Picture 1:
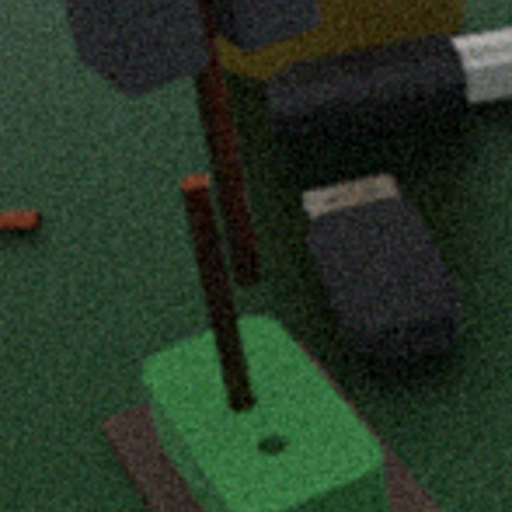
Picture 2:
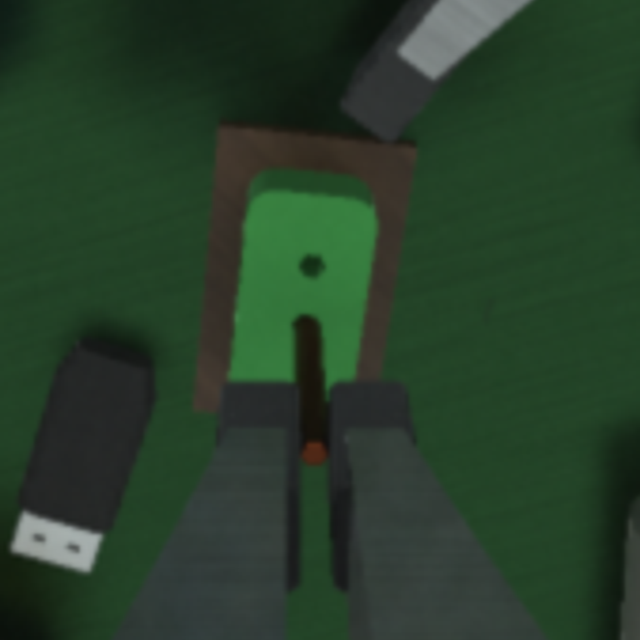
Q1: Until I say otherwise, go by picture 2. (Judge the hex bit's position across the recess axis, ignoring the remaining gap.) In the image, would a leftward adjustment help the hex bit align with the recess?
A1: No
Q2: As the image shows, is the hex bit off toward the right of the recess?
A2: No
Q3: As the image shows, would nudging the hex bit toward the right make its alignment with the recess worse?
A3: No
